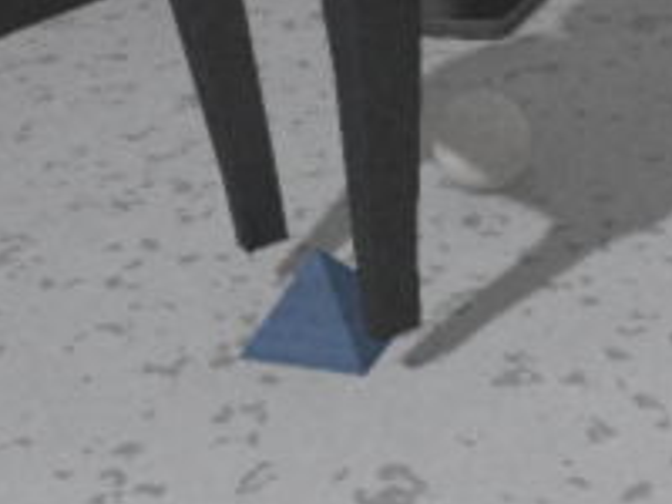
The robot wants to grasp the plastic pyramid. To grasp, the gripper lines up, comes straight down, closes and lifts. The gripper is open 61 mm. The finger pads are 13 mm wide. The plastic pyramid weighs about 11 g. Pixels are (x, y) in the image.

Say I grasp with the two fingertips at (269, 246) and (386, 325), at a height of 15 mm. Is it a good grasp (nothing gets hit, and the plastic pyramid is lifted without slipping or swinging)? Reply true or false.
false
